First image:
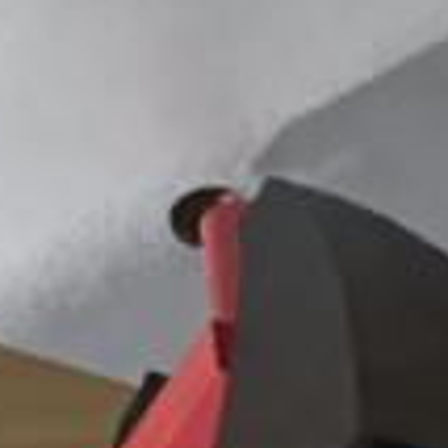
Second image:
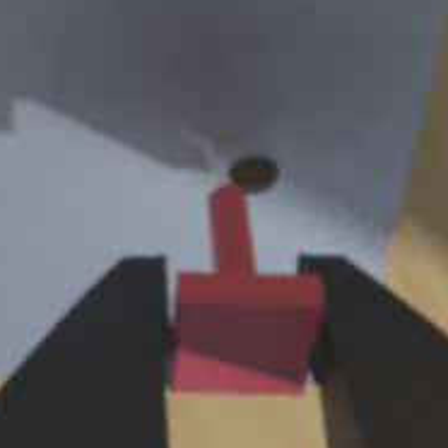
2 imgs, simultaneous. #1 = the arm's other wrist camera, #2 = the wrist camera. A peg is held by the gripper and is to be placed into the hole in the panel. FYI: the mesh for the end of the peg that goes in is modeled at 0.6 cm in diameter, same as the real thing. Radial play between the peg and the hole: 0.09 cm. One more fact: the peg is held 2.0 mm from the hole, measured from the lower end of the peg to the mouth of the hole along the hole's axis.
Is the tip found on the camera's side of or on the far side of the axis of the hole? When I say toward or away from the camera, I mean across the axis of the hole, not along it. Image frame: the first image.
Camera's side
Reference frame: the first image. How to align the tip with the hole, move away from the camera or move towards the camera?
Away
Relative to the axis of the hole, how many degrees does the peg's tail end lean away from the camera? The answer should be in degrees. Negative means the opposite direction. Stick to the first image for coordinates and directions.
0
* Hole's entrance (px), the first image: (210, 218)
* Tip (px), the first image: (230, 198)
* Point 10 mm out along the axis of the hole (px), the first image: (218, 293)
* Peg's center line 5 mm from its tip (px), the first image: (235, 235)
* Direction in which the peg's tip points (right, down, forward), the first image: [-0.01, -0.60, 0.80]
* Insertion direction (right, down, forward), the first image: [0.00, -0.61, 0.79]
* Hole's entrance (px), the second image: (253, 175)
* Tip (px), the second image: (224, 184)
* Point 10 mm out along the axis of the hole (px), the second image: (260, 220)
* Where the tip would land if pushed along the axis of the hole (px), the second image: (223, 176)
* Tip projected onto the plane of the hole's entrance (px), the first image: (229, 184)
